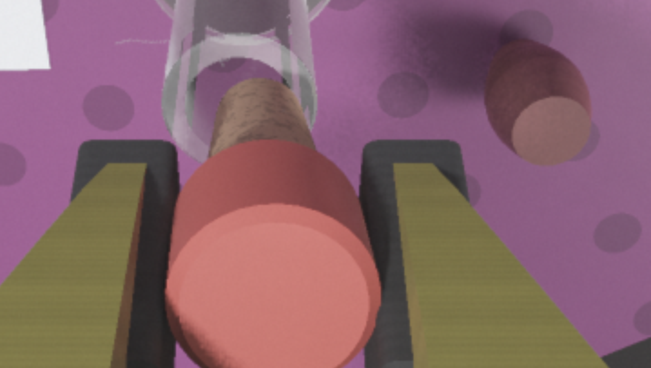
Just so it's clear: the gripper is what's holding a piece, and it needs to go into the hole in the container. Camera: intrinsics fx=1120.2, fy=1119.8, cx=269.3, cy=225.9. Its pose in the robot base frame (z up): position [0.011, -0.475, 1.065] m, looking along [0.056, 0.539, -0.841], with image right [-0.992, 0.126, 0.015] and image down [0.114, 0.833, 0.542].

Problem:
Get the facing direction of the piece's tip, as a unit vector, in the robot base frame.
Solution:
[0.04, 0.12, -0.99]
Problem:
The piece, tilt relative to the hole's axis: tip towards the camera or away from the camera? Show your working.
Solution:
If it were straight, the piece would be seen about 27° from end-on
It's seen about 20° from end-on
Its rear end leans 27 - 20 = 7° towards the camera, so its tip points away from the camera
Answer: away
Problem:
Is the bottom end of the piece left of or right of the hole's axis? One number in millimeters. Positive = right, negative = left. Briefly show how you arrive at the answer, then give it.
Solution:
Tip at (259, 119), hole at (239, 107)
Gap along the axis ≈ 5.4 mm
Pushed straight in, it lands at (259, 96)
Its miss has a component of 19.6 px right
Scale that way ≈ 9.08 px/mm
Offset = 19.6 / 9.08 = 2.2 mm
Answer: +2.2
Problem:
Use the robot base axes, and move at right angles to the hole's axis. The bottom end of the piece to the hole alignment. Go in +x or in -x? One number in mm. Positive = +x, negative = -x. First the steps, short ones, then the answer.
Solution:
Move right ≈ -2.2 mm, along [-0.99, 0.14, 0.00]
Move away from the camera ≈ 1.3 mm, along [0.14, 0.99, 0.00]
x: -2.2 × -0.99 + 1.3 × 0.14 = 2.4 mm
Answer: +2.4
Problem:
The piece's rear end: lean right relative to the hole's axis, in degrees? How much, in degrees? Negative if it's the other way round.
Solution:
+1
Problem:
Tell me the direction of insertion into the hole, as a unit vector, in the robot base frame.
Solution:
[0.00, 0.00, -1.00]
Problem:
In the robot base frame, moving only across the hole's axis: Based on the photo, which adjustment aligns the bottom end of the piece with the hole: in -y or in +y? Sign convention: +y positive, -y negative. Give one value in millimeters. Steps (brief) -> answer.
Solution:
Move right ≈ -2.2 mm, along [-0.99, 0.14, 0.00]
Move away from the camera ≈ 1.3 mm, along [0.14, 0.99, 0.00]
y: -2.2 × 0.14 + 1.3 × 0.99 = 1.0 mm
Answer: +1.0
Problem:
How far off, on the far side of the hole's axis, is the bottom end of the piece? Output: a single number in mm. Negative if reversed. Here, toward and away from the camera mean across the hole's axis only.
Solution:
-1.3
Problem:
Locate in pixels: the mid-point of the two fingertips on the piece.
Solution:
(269, 189)
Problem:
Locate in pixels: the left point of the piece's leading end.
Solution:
(215, 119)
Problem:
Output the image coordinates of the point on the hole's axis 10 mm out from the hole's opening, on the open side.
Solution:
(238, 151)
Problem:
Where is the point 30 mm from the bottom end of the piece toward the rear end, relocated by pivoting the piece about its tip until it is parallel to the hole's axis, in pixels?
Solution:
(262, 285)
